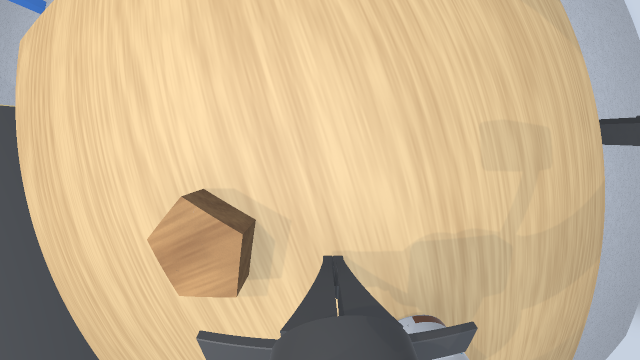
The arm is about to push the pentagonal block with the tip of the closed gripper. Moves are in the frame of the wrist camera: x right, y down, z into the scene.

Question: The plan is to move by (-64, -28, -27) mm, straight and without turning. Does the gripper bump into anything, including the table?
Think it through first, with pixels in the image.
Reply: Path of the gripper's tip: (332, 261) to (225, 226)
Height above the table: 8 mm to 30 mm
After 54 mm, a finger hits the pentagonal block at (241, 235).
Answer: Yes.
